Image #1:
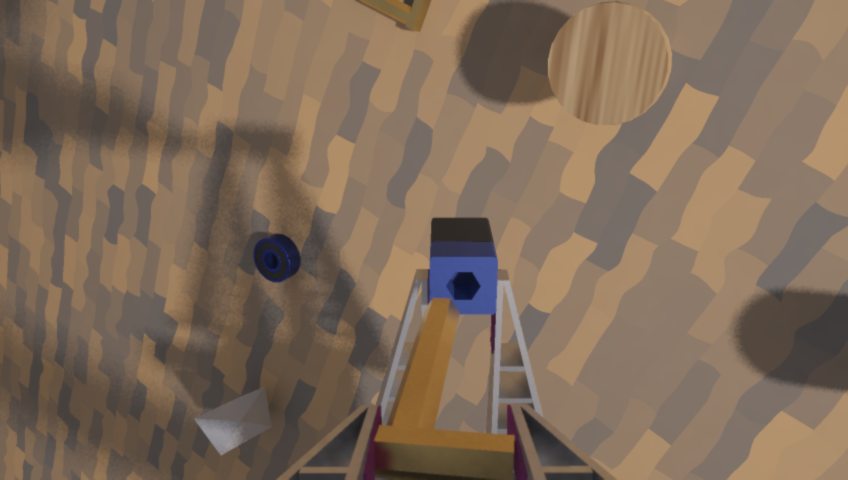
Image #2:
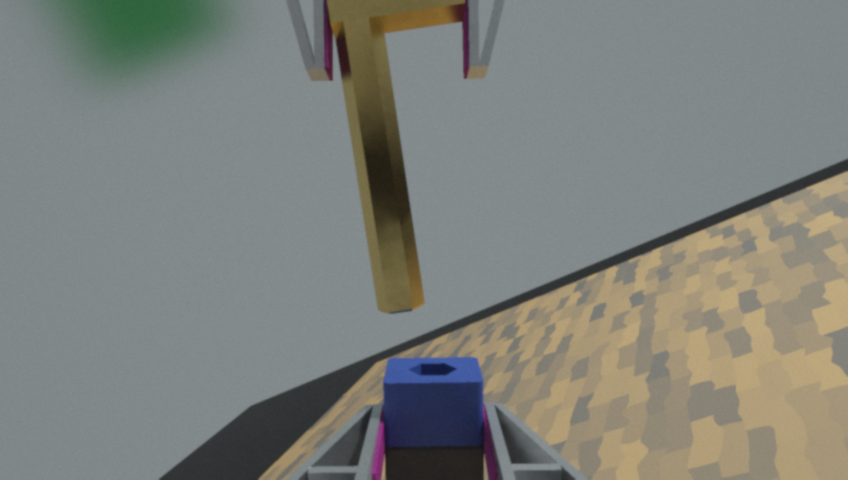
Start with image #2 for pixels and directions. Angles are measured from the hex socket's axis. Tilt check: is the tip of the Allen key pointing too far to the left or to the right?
right
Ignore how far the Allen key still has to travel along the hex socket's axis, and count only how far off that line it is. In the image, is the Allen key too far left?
Yes
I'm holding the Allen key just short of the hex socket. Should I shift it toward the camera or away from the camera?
I should shift it away from the camera.
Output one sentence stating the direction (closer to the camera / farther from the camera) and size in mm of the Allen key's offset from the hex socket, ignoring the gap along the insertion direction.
The Allen key is 1.4 mm closer to the camera.
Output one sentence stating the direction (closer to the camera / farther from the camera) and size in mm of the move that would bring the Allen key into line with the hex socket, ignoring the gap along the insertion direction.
Move it 1.4 mm farther from the camera.
